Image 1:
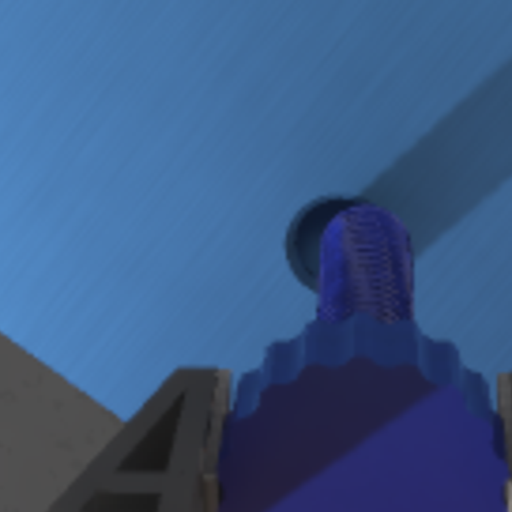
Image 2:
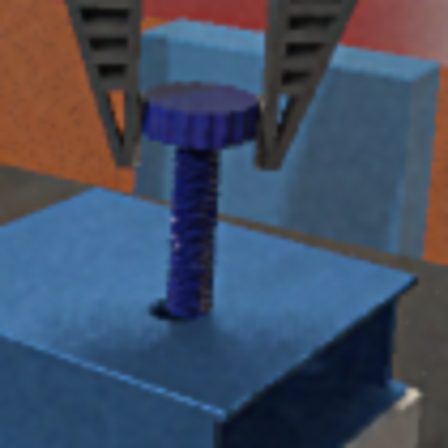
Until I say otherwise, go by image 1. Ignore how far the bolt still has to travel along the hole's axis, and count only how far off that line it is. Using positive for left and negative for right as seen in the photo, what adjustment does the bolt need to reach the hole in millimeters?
+3 mm

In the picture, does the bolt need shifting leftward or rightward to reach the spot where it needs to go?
It needs shifting leftward.
